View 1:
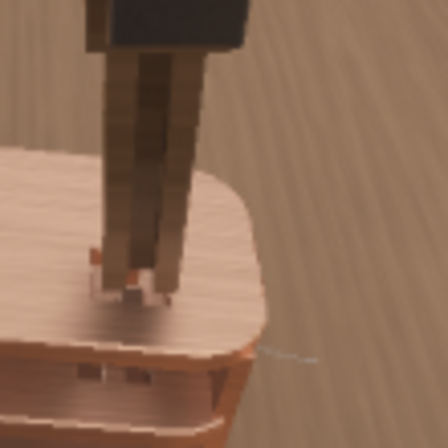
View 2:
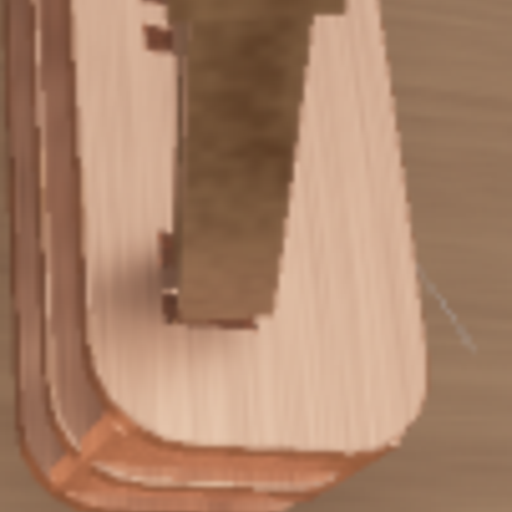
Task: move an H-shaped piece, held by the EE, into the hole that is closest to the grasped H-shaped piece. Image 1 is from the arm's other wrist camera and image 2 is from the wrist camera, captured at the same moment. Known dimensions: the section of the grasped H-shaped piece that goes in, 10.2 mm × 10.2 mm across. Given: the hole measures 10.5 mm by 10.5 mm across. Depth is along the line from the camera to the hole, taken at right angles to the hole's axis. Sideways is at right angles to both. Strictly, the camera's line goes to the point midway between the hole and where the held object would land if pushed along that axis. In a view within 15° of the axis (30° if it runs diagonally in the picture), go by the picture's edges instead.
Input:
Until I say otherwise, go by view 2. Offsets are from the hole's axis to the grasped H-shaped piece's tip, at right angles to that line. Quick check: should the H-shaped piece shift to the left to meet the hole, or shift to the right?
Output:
It should shift to the left.
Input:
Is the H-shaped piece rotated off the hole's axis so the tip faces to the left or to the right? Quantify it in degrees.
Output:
19.0 deg right
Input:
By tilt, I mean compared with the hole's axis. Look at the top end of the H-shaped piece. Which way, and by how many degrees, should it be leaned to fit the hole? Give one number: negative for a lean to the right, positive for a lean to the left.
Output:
-19.0°
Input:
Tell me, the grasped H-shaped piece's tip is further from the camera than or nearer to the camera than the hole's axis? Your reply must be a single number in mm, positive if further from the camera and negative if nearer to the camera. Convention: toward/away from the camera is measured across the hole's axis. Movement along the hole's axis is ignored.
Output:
-0.1
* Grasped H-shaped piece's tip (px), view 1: (138, 259)
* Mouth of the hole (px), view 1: (130, 275)
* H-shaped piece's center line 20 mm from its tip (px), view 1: (144, 176)
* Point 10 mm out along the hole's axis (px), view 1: (143, 219)
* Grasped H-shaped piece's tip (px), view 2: (222, 278)
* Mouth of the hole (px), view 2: (207, 280)
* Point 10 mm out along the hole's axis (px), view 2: (241, 244)
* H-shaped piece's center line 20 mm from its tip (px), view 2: (230, 175)
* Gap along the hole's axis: 2.5 mm
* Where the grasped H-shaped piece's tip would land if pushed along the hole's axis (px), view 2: (214, 287)
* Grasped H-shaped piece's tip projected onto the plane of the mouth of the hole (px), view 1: (135, 272)
